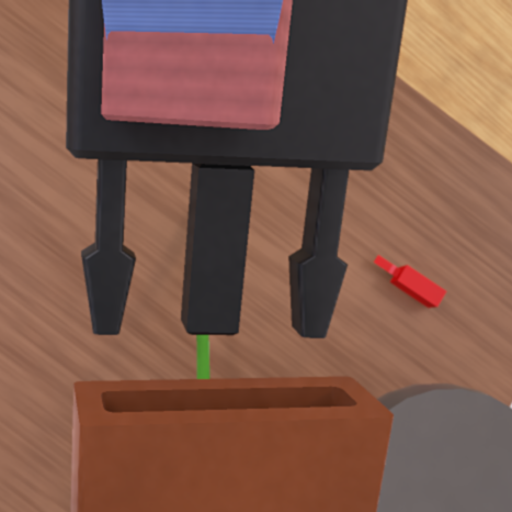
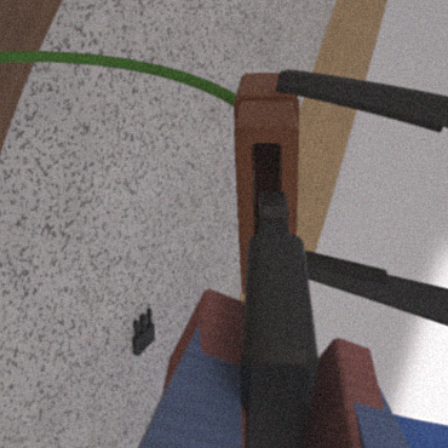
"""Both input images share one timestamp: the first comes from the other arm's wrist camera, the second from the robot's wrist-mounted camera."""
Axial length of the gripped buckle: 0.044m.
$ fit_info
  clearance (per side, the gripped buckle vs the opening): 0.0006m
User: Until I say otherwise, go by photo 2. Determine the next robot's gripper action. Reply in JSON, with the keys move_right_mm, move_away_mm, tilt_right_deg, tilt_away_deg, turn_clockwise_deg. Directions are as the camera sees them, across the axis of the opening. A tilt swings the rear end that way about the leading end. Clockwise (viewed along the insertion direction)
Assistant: {"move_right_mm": -0.2, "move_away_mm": -3.7, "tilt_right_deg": 0, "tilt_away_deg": 0, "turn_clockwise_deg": -4}

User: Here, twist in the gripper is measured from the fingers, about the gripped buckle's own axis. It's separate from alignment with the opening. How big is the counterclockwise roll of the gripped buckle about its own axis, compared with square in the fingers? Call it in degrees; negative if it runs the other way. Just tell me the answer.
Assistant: 23
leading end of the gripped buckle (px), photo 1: (208, 329)
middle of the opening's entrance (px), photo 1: (229, 398)
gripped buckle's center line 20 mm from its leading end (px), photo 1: (222, 165)
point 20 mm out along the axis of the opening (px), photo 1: (244, 246)
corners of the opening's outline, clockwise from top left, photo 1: (99, 391), (339, 386), (360, 406), (104, 412)
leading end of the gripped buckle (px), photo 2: (268, 258)
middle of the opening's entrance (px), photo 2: (267, 218)
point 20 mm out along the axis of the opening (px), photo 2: (267, 273)
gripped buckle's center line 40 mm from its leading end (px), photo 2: (270, 430)
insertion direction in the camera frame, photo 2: [-0.02, -0.56, 0.83]
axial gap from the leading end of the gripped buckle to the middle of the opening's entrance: 9.5 mm
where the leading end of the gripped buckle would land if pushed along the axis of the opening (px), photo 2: (268, 233)
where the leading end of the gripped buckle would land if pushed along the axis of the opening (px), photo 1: (202, 399)
